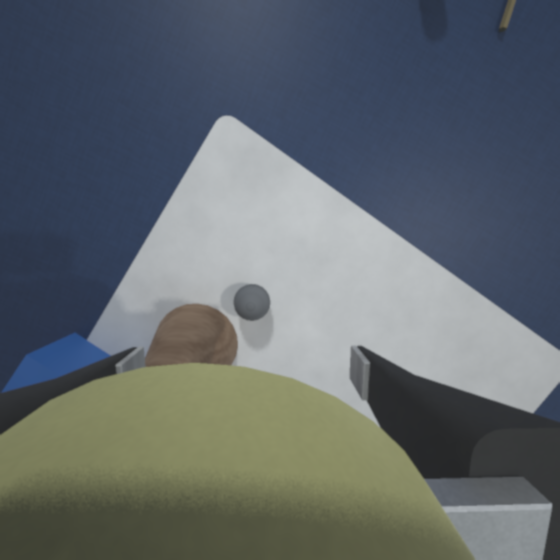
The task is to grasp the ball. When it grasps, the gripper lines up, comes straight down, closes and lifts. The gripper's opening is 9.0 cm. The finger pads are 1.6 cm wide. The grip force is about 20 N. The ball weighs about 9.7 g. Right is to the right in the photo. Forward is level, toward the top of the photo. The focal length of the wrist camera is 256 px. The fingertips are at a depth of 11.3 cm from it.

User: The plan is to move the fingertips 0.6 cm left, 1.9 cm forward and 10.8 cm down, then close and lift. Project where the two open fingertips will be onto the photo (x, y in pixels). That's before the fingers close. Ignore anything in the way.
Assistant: (198, 283) and (305, 283)

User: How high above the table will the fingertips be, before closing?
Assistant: 1.5 cm

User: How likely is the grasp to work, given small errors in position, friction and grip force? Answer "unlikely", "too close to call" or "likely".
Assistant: too close to call
